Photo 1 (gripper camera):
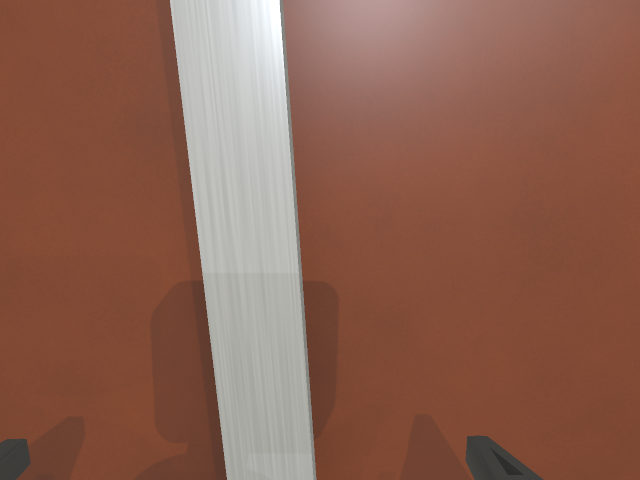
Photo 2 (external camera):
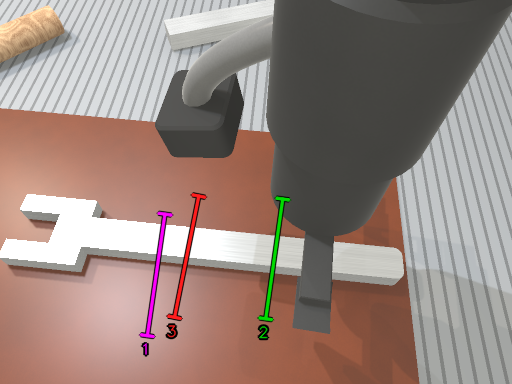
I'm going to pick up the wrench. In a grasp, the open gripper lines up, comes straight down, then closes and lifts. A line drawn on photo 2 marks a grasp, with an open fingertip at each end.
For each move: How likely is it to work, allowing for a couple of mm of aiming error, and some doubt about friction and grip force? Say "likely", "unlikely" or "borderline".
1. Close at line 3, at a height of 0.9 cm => likely
